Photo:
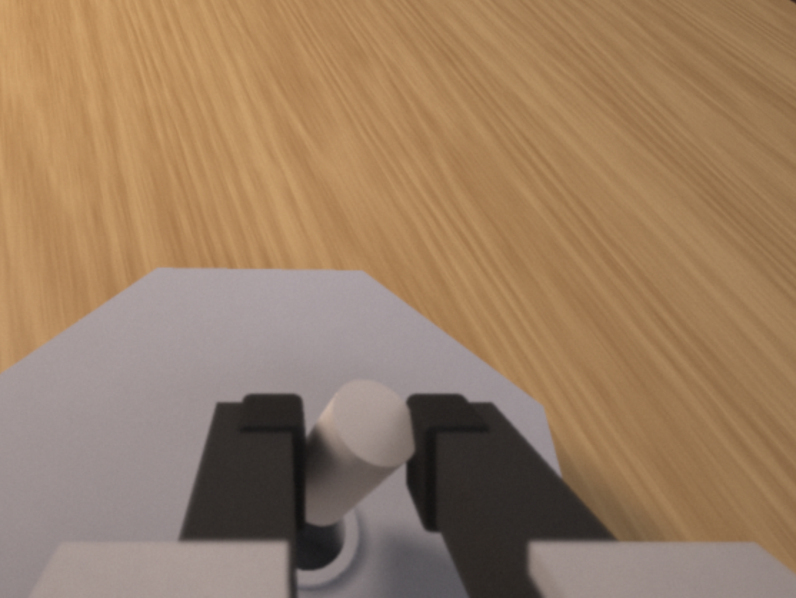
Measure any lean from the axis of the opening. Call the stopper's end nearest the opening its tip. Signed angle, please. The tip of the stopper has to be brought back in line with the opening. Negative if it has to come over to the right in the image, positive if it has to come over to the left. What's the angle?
-20.6°
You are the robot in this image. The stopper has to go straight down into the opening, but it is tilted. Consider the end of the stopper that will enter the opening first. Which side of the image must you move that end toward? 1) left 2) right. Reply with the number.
2
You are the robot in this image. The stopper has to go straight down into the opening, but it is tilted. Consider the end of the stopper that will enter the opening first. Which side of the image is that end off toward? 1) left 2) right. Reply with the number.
1
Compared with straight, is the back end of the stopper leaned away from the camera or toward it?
Away from the camera
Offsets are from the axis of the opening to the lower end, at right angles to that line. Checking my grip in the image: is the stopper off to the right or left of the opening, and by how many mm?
Right, 1 mm
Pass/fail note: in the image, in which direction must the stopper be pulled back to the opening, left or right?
Left
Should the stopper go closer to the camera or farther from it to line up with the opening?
Closer
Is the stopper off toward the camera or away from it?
away
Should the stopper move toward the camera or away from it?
toward
